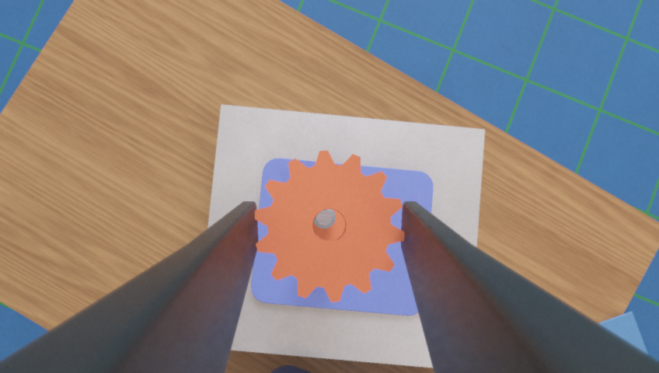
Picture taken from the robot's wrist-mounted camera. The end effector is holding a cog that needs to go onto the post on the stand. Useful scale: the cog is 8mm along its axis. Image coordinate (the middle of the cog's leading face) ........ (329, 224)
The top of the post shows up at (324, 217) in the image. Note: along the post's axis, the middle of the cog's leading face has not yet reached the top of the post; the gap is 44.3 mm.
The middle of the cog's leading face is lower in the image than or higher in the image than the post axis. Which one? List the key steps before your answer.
Leading end at (329, 224), post at (324, 217)
Gap along the axis ≈ 44.3 mm
Pushed straight on, it lands at (327, 221)
Its miss has a component of 4.6 px toward the bottom of the picture
Scale that way ≈ 2.41 px/mm
Offset = 4.6 / 2.41 = 1.9 mm
Answer: Lower
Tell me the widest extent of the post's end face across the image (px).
16
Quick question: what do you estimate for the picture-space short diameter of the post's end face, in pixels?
16
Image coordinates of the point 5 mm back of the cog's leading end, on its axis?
(329, 225)
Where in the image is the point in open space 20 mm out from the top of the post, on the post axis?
(324, 217)
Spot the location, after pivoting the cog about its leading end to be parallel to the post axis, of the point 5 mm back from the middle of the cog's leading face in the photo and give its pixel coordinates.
(329, 225)
